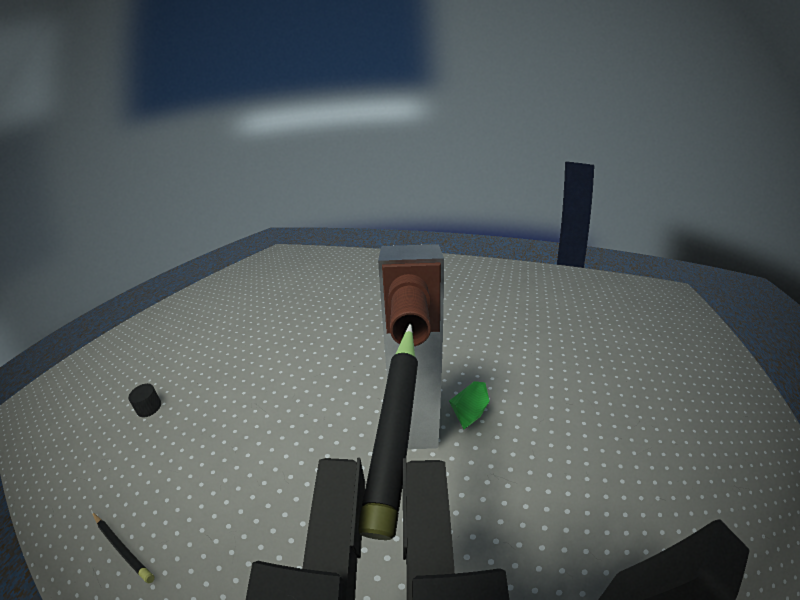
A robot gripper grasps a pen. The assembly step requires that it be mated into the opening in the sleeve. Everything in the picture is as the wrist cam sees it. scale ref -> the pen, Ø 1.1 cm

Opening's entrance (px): x=410, y=330
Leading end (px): x=410, y=325
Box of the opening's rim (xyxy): [392, 314, 428, 345]
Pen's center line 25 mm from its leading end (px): x=403, y=366
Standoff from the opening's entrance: 3.2 mm
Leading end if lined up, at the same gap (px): x=410, y=333
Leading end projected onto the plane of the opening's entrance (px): x=410, y=322

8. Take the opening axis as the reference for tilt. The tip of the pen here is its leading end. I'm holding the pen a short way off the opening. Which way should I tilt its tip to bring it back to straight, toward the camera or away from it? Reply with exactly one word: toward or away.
away

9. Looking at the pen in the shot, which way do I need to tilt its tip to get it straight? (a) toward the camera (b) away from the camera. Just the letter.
b

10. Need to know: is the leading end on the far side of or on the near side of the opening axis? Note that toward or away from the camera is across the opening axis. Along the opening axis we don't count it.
Near side

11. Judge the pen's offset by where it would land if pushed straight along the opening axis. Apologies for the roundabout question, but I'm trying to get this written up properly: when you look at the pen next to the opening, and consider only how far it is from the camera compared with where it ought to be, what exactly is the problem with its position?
It's too close to the camera

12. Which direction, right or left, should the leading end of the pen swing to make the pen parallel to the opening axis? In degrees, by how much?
7 deg left

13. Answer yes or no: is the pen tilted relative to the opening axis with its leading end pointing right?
Yes
